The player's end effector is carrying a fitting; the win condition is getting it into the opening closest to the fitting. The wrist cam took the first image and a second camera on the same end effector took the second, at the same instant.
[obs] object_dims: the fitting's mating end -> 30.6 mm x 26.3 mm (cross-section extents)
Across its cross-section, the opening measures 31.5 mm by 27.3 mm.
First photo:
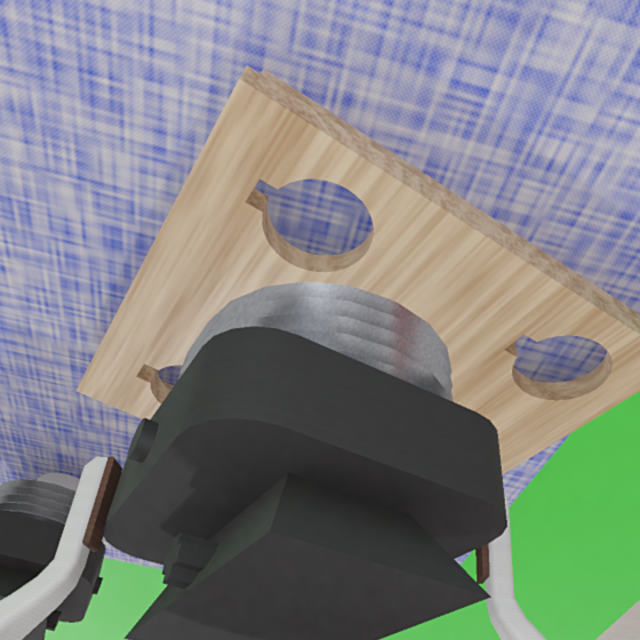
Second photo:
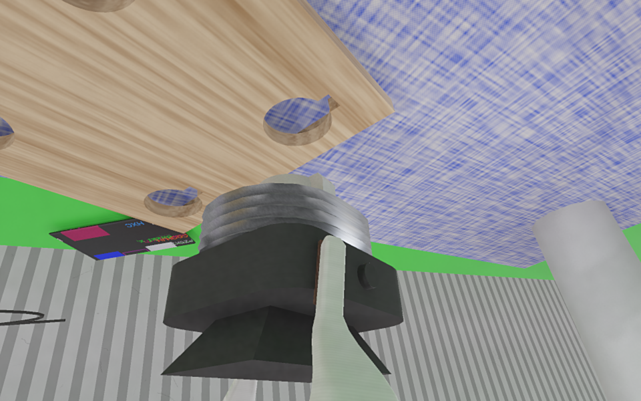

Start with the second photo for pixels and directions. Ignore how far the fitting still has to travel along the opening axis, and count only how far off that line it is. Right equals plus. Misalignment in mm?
-6.1 mm

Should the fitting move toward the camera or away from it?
toward

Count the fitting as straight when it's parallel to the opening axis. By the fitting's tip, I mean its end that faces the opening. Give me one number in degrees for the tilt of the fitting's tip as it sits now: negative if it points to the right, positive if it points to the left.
-5°

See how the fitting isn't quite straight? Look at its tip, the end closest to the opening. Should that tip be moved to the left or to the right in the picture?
Left

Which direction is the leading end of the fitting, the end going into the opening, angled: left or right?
right
